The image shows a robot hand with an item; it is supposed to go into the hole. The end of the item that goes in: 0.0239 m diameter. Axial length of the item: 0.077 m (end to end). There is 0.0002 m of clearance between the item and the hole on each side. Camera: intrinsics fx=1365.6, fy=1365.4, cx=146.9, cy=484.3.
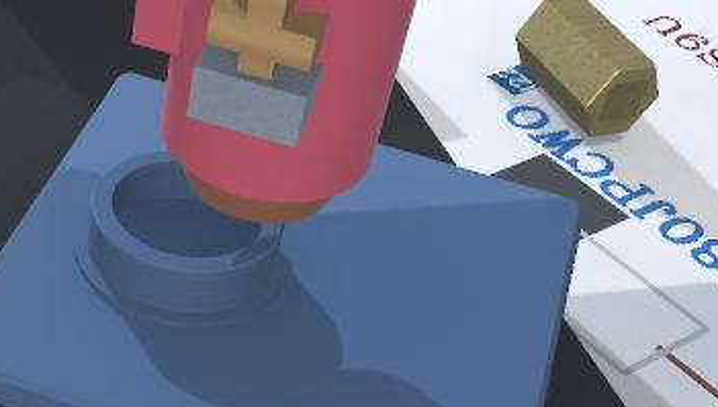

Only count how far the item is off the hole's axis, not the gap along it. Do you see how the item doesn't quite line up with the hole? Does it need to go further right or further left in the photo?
It needs to go further left.
